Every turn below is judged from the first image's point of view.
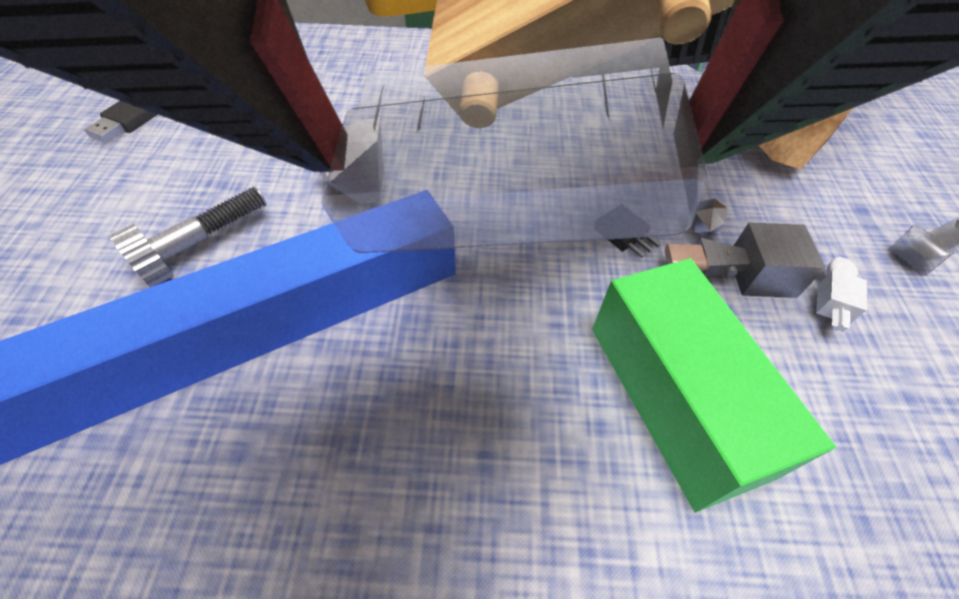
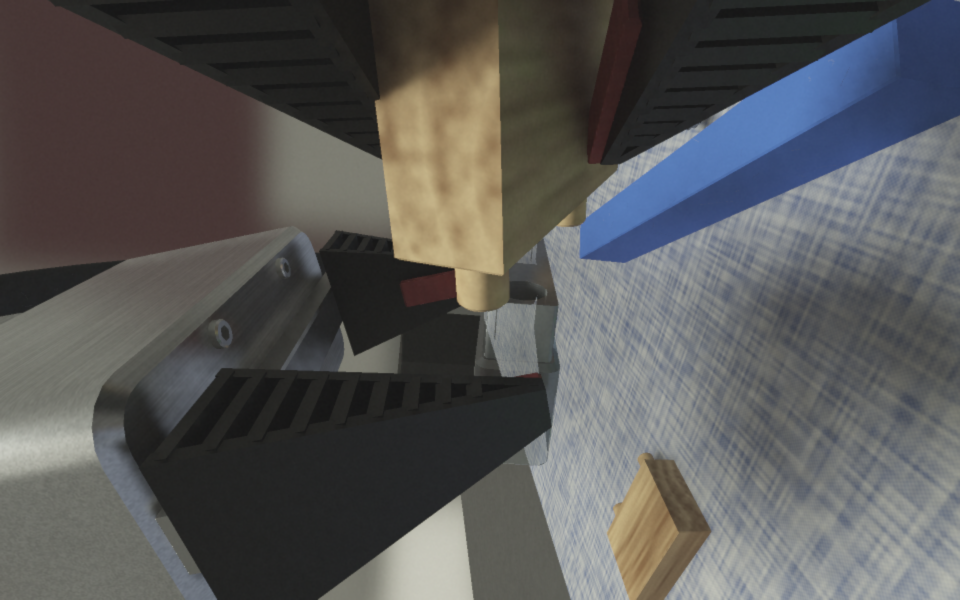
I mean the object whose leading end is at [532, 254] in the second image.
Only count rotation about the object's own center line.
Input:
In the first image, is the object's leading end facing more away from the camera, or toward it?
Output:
toward
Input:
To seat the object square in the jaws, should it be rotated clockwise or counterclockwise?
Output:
clockwise
